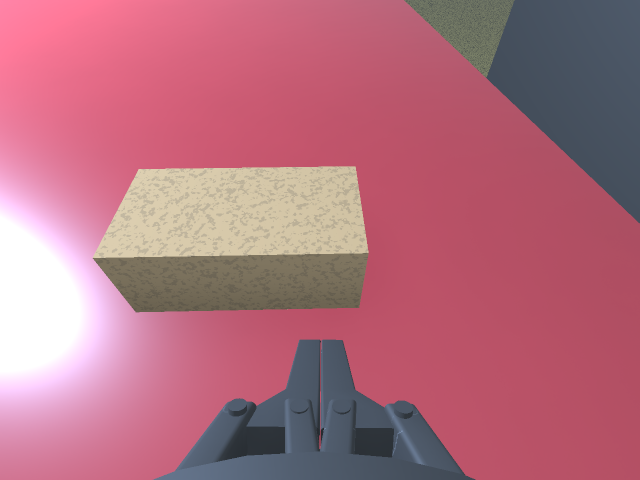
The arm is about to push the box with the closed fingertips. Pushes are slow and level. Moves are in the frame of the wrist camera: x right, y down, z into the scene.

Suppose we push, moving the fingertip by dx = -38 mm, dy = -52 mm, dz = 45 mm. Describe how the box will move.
It slides along with almost no turn.
